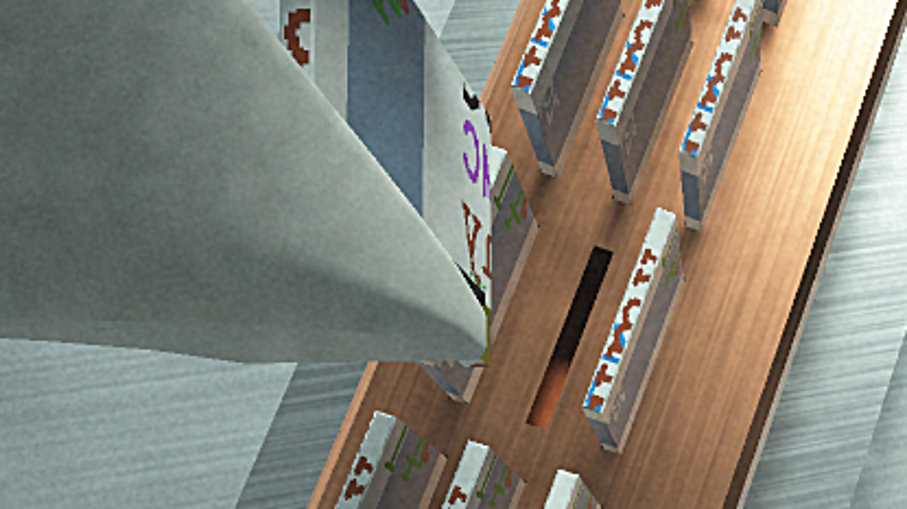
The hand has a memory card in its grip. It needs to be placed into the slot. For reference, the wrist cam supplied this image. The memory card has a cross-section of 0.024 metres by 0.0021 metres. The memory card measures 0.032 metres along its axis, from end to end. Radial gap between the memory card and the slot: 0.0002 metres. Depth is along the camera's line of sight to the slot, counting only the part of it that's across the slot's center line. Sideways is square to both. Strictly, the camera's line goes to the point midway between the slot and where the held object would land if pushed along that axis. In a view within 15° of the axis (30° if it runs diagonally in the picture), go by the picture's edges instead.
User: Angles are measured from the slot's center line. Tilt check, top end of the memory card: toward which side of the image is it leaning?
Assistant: Left
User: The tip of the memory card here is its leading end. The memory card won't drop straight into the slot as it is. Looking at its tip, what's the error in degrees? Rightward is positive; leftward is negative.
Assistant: +6.1°
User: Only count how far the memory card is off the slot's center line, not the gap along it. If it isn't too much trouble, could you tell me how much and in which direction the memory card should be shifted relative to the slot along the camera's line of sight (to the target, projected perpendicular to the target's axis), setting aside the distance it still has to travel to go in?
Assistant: 1 mm away from the camera
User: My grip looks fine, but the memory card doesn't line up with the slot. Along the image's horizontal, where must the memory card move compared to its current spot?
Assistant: To the right of it.
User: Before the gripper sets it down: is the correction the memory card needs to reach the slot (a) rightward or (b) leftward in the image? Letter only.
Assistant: a
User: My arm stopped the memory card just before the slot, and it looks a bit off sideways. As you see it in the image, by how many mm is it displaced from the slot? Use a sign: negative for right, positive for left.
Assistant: +4 mm
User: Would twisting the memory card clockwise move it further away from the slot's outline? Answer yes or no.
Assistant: No
